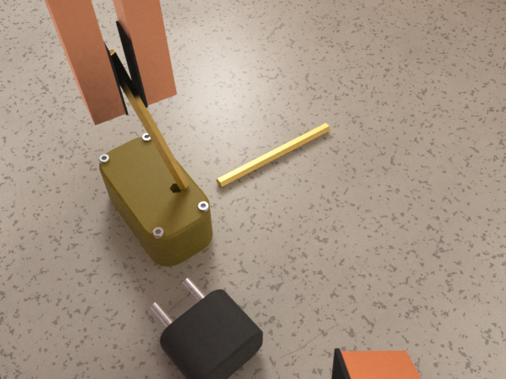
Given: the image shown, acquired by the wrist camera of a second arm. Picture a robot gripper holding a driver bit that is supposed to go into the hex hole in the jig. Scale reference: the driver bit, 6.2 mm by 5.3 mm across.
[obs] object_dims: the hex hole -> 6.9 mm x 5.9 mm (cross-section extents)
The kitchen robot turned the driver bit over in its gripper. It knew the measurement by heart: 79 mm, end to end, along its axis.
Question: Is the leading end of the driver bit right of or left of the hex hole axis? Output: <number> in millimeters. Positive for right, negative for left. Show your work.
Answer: Leading end at [184, 186], hex hole at [176, 188]
Gap along the axis ≈ 1.0 mm
Pushed straight in, it lands at [184, 187]
Its miss has a component of 8.1 px right
Scale that way ≈ 1.98 px/mm
Offset = 8.1 / 1.98 = 4.1 mm
Answer: 4.1
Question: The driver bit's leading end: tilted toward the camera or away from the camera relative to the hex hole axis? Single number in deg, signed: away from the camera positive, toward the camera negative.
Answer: -15
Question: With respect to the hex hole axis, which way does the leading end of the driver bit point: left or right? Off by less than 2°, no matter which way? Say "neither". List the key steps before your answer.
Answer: Leading end at [184, 186]
50 mm back along its center line: [139, 107]
If it were straight, that would be at [172, 117]
The difference has a component of 31.2 px left
At about 2.28 px/mm, that's 31.2 / 2.28 = 13.7 mm
Its top leans asin(13.7 / 50) = 16° that way, so its leading end points right
Answer: Right
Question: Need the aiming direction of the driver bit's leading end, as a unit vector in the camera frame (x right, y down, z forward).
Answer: [0.32, 0.70, 0.64]
